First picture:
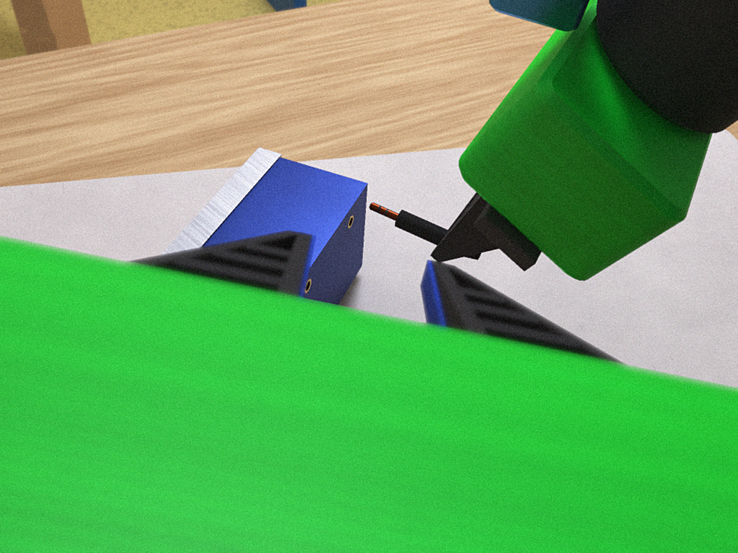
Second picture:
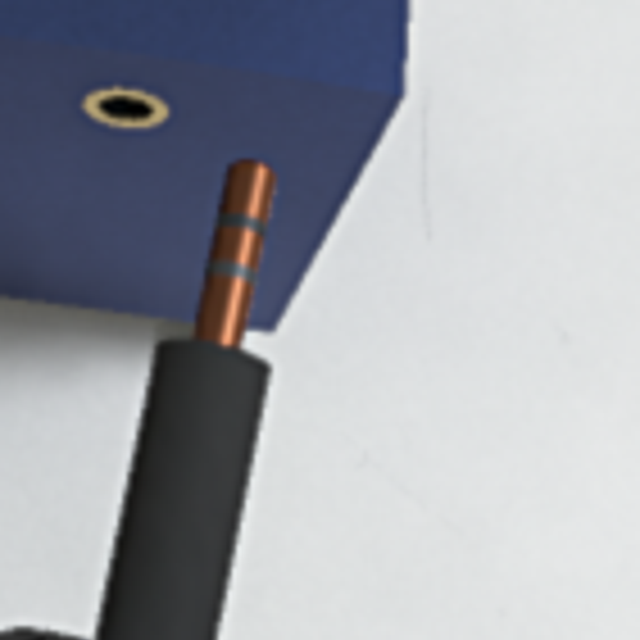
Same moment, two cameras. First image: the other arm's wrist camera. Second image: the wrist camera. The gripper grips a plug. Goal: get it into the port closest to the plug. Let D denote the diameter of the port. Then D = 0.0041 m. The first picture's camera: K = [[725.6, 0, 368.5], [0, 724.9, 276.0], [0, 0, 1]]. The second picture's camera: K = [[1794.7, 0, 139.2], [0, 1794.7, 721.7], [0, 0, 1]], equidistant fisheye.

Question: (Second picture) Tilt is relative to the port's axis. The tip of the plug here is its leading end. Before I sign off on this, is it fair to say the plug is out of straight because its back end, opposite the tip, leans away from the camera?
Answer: Yes
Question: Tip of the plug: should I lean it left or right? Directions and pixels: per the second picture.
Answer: Left.
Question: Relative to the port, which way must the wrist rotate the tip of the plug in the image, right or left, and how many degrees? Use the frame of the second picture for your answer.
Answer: Left, 6 degrees
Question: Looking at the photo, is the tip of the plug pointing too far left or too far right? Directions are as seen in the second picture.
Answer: It's pointing too far right.
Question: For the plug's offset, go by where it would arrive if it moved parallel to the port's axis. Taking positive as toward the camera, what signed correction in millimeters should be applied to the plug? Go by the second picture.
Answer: -3.8 mm
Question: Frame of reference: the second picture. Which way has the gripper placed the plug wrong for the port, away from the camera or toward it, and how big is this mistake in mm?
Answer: Toward the camera, 3.8 mm.
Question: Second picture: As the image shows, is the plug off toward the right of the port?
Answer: Yes
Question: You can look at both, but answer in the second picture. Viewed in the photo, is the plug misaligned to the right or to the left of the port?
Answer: Right
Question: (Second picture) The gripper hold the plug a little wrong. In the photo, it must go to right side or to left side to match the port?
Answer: Left side
